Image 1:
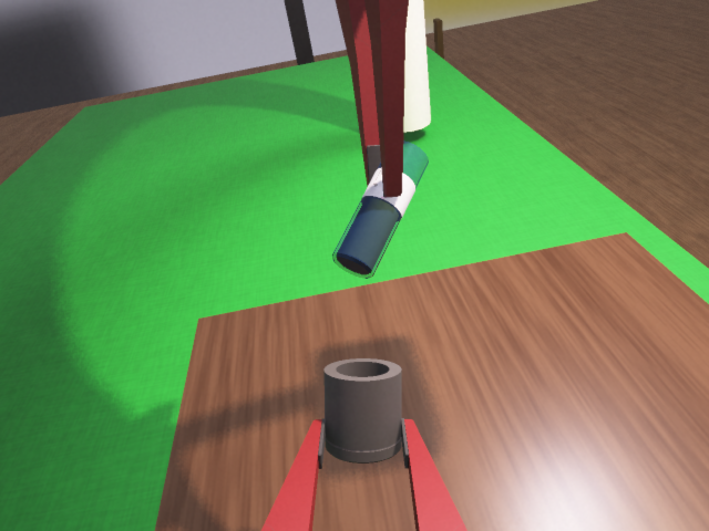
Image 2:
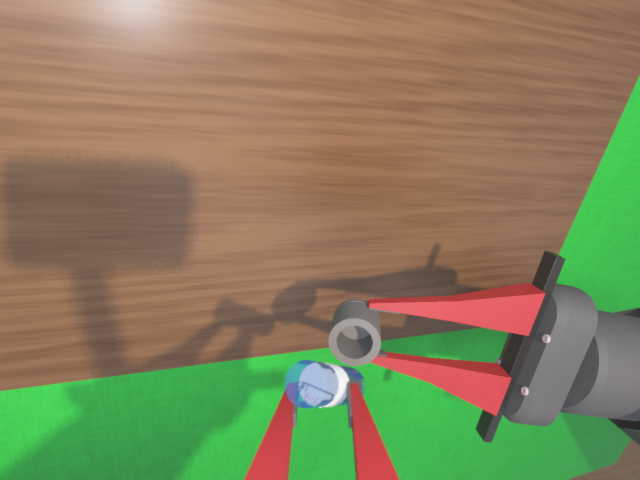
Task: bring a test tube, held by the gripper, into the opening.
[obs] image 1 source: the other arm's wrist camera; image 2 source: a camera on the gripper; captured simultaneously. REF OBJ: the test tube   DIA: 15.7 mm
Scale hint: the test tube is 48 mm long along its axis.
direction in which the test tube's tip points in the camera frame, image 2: [0.35, 0.29, 0.89]
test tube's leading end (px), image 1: [351, 267]

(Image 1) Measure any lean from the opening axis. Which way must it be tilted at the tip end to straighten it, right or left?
right

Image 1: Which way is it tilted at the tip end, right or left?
left
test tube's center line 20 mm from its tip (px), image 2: [333, 385]

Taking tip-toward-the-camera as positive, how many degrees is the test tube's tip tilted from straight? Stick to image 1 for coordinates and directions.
24.4 degrees
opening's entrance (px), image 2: [354, 342]
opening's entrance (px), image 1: [362, 368]
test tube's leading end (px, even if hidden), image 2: [348, 385]
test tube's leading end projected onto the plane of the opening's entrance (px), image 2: [351, 348]

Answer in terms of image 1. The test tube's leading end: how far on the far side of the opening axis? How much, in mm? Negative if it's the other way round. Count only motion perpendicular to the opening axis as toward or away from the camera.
0.6
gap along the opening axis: 34.8 mm
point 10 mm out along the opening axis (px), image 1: [362, 340]
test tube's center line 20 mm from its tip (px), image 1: [376, 219]
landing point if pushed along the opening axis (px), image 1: [352, 368]
